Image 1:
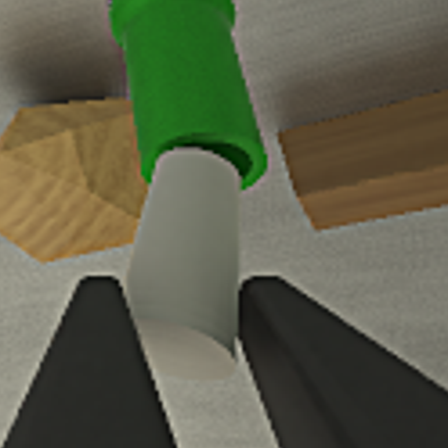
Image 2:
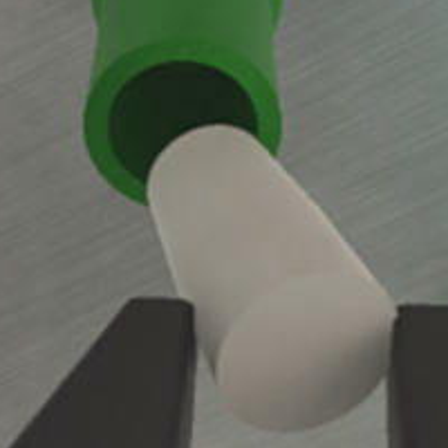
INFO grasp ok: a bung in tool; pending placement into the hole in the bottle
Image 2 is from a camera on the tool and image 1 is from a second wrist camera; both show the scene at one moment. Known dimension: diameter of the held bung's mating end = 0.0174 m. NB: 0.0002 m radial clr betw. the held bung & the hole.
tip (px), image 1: (197, 173)
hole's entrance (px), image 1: (203, 167)
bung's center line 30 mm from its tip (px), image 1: (175, 328)
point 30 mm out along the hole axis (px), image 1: (237, 324)
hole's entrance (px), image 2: (182, 128)
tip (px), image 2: (209, 182)
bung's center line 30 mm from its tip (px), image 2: (297, 332)
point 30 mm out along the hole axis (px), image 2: (178, 277)
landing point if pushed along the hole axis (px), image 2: (209, 162)
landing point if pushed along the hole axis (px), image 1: (193, 152)
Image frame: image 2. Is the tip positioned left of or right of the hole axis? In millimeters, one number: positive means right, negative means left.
3
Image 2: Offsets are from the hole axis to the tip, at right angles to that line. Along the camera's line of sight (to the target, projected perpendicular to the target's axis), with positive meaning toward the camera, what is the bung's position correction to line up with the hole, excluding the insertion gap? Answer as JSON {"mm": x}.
{"mm": 5}
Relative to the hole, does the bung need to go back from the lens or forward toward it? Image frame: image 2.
Forward toward the lens, 5 mm.
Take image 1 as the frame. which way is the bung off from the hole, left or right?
left
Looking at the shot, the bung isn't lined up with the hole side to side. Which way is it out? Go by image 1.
Left
